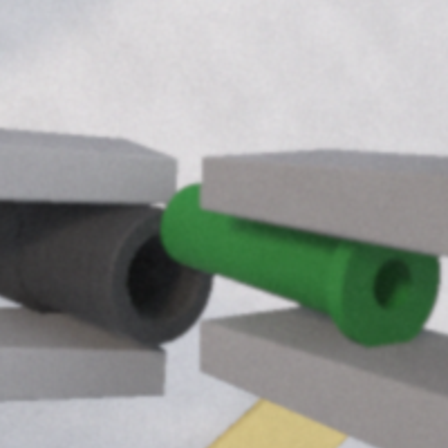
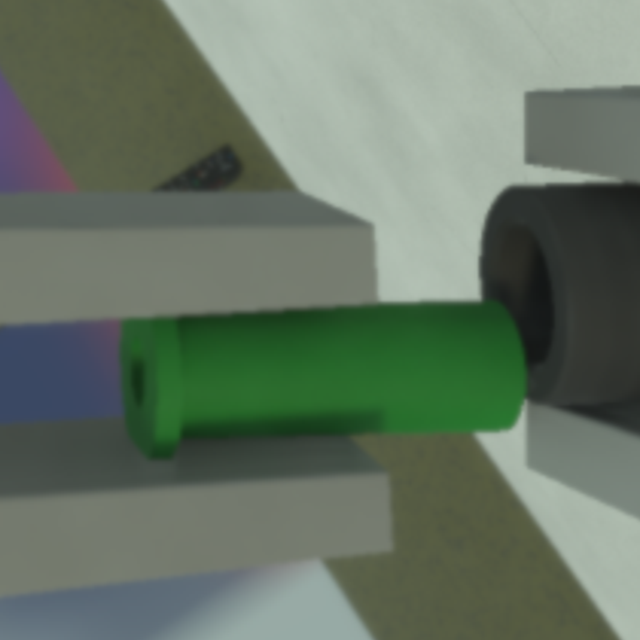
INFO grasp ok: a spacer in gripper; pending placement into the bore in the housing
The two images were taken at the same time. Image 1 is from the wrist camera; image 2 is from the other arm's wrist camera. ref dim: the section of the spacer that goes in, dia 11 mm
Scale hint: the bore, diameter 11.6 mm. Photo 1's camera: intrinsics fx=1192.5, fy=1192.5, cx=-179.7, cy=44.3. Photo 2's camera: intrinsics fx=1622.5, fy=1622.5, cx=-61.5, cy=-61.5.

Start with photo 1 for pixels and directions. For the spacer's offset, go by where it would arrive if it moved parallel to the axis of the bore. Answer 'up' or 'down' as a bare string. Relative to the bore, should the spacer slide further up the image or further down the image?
down
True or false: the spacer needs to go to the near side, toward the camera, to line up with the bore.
True
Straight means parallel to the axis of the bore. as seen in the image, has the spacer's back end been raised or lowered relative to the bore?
it's been lowered.
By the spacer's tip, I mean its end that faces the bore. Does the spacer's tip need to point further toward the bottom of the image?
Yes
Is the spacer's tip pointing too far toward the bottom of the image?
No
